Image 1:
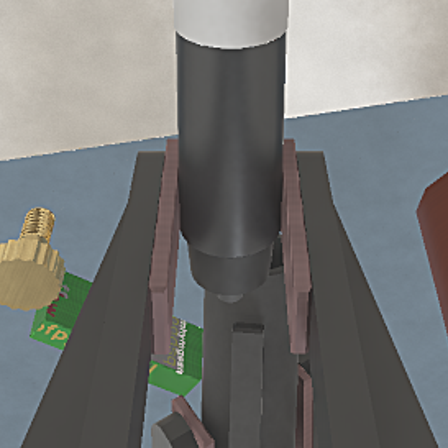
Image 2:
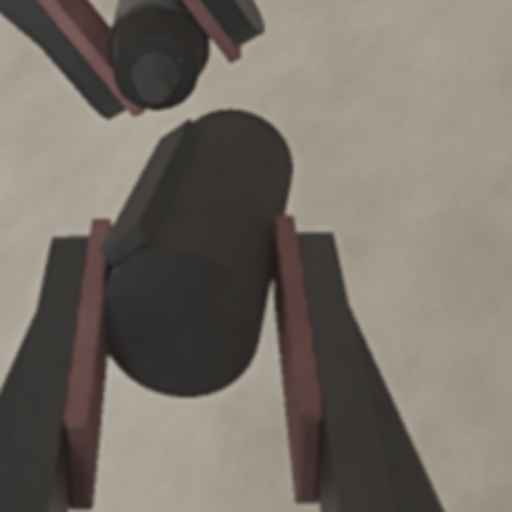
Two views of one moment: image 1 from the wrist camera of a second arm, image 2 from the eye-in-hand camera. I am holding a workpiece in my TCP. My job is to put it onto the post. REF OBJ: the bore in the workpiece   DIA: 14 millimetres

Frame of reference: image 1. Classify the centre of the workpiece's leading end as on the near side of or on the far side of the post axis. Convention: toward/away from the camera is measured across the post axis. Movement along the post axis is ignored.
far side

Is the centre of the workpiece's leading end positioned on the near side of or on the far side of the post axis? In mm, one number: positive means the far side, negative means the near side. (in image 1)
+14.3

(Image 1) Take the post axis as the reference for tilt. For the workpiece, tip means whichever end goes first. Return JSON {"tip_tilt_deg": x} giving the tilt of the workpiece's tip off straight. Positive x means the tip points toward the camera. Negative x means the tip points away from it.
{"tip_tilt_deg": -12.6}

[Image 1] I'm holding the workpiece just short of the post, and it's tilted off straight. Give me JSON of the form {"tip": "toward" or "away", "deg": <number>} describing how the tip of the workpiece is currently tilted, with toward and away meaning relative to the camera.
{"tip": "away", "deg": 12.6}

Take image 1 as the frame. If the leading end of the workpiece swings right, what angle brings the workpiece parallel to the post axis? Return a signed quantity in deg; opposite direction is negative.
-1.1
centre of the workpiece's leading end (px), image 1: [253, 250]
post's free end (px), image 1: [230, 293]
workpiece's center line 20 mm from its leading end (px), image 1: [250, 358]
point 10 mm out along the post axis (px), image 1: [230, 343]
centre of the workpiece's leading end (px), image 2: [233, 165]
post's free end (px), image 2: [153, 90]
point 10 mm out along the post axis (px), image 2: [148, 128]
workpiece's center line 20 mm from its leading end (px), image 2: [210, 230]
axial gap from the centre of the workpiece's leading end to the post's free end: 3.5 mm
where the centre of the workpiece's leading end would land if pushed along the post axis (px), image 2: [233, 151]
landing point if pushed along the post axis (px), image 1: [253, 233]

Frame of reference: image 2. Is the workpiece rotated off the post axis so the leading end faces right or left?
right

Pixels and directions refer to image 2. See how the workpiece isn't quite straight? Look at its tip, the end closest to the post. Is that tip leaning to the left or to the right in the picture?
Right
